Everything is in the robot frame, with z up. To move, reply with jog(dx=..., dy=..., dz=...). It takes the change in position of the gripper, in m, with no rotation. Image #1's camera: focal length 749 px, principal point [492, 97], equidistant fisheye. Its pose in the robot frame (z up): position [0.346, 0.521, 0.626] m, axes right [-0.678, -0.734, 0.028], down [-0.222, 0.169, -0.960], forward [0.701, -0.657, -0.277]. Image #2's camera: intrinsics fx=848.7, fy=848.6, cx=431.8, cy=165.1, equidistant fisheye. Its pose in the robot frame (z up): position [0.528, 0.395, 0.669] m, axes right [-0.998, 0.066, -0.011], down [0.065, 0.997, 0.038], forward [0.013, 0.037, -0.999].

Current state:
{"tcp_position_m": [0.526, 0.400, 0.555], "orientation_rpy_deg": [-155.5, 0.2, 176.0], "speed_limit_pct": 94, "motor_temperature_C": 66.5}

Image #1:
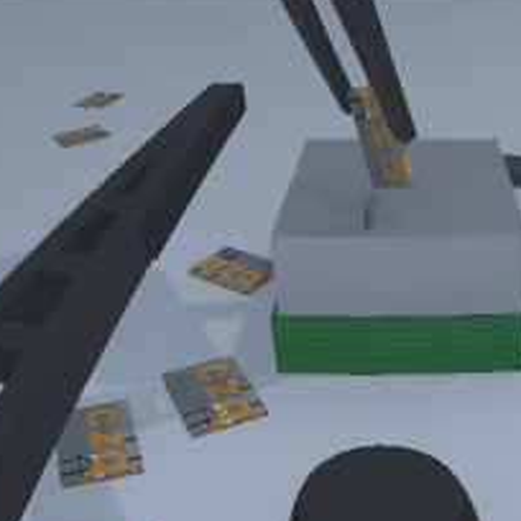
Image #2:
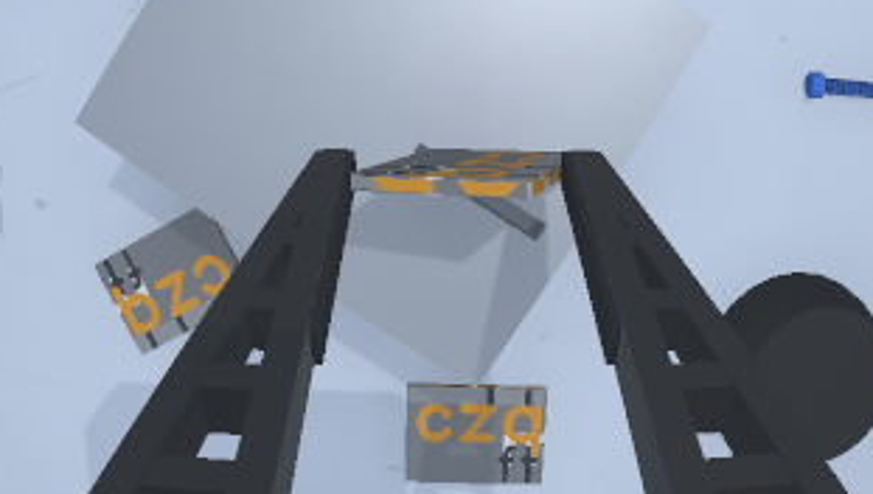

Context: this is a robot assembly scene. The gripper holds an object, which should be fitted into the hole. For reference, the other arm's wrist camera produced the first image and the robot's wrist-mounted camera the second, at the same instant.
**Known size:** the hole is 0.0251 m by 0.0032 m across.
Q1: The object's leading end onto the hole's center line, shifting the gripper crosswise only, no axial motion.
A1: jog(dx=0.004, dy=0.006, dz=0.000)
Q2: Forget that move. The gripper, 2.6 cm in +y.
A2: jog(dx=0.000, dy=0.026, dz=0.000)
